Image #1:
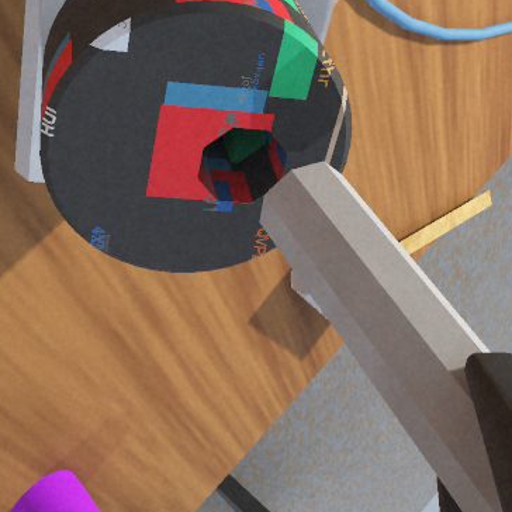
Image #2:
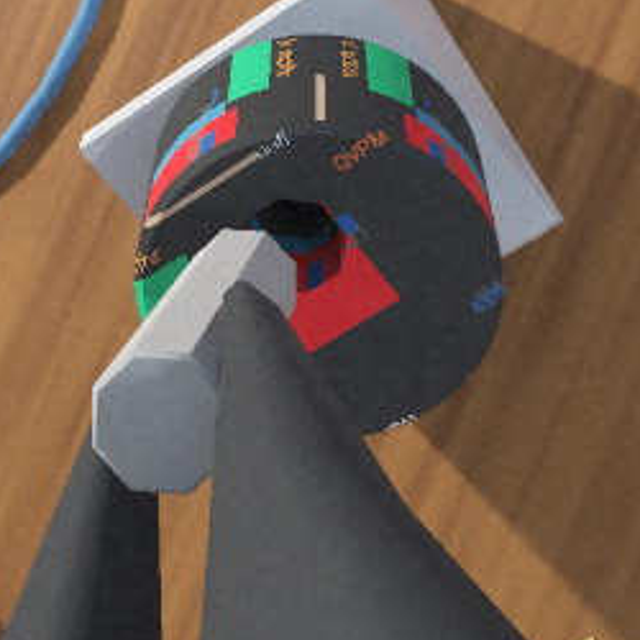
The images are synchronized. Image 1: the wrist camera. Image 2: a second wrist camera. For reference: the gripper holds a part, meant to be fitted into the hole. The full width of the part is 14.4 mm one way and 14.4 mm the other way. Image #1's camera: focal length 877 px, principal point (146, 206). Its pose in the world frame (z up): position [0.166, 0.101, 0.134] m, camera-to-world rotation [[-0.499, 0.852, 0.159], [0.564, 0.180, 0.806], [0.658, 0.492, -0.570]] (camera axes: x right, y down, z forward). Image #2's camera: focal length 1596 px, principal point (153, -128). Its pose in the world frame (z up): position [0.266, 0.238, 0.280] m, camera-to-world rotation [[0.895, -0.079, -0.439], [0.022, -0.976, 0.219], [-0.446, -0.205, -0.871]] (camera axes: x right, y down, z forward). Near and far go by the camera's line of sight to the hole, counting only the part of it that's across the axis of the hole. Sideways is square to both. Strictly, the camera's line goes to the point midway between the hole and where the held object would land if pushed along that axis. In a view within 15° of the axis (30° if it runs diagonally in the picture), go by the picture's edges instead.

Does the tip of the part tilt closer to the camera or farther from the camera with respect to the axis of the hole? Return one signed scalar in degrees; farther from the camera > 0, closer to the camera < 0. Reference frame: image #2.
+20

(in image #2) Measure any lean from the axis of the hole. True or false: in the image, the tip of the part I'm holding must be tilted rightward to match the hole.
False

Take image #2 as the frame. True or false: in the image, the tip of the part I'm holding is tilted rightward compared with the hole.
True

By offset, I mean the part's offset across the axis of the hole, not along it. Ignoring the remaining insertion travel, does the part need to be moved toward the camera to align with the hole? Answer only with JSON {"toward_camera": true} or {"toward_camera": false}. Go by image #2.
{"toward_camera": false}

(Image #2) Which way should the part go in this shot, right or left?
It should go right.

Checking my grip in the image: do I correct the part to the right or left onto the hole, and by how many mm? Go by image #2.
Right, 7 mm
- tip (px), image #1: (298, 195)
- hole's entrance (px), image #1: (242, 166)
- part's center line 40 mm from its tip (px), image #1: (446, 388)
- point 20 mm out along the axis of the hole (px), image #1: (263, 232)
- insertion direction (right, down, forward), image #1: [-0.08, -0.56, 0.82]
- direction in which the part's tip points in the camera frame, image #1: [-0.38, -0.65, 0.65]
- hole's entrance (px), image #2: (293, 246)
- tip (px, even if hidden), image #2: (244, 281)
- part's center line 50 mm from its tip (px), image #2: (182, 384)
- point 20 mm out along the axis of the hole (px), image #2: (291, 324)
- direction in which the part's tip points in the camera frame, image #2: [0.19, 0.02, 0.98]
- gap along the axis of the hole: 0.014 m
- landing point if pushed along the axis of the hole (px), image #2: (248, 228)
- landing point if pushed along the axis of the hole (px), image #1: (280, 151)
